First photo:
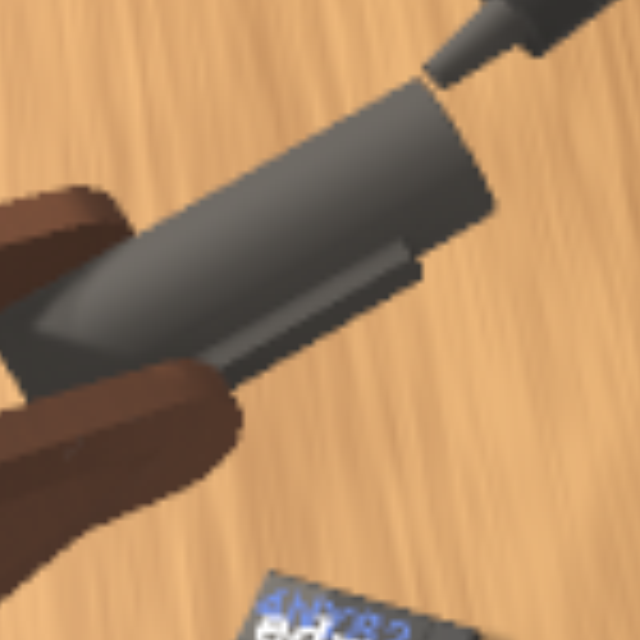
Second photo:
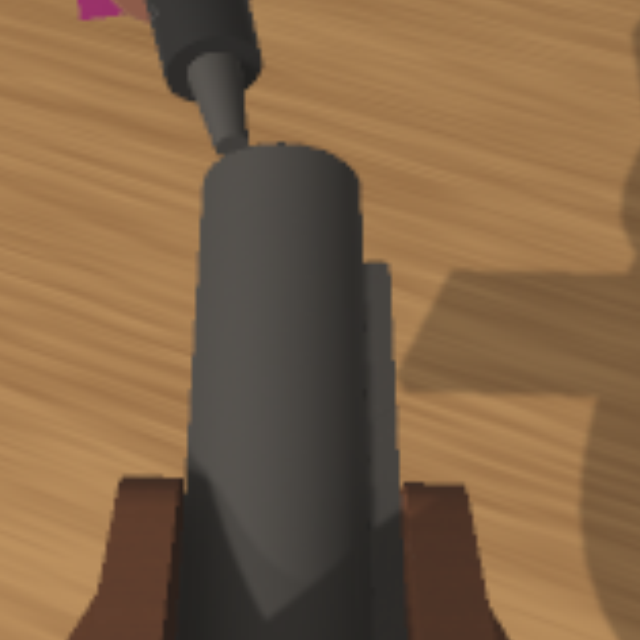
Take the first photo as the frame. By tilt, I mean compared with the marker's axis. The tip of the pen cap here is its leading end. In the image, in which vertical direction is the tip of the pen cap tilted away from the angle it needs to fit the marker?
Down

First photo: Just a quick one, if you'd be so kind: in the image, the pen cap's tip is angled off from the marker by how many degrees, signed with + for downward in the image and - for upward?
+9°

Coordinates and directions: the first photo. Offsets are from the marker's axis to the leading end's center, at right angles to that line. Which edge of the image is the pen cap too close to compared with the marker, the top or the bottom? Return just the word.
bottom

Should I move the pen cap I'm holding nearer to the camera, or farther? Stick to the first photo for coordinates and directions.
I should move it nearer.

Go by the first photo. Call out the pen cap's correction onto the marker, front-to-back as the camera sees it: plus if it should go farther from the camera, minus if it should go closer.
-2.1 mm

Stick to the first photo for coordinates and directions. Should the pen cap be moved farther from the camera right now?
No

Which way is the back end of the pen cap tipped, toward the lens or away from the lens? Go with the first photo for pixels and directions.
Away from the lens

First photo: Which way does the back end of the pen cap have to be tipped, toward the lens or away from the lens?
Toward the lens
